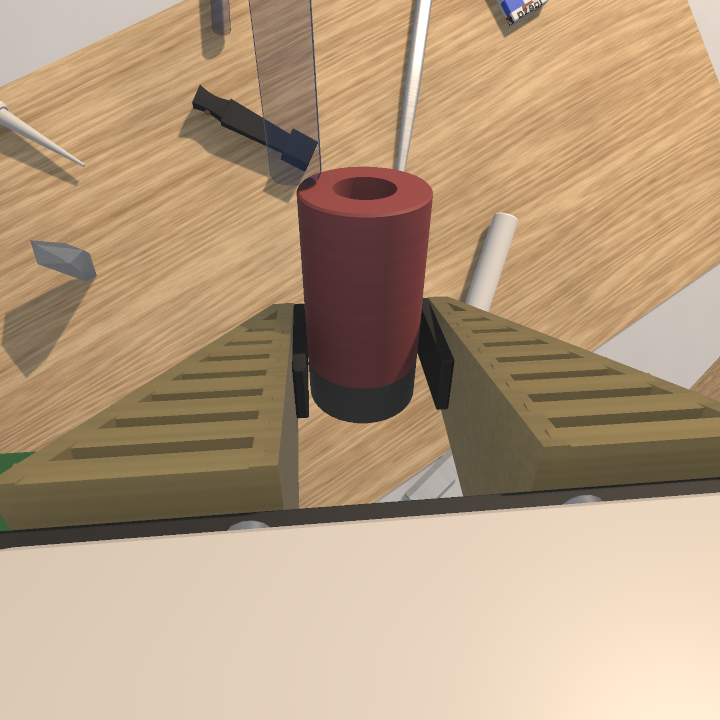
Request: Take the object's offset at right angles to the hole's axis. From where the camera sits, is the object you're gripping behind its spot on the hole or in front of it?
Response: Behind
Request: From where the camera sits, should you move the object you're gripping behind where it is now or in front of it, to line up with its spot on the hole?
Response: In front
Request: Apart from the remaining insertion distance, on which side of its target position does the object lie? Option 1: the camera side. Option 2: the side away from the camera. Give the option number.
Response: 2
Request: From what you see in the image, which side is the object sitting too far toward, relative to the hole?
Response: The left
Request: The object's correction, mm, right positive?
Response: 12 mm
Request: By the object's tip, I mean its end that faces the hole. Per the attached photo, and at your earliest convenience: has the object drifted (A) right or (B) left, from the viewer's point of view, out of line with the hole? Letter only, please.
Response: B
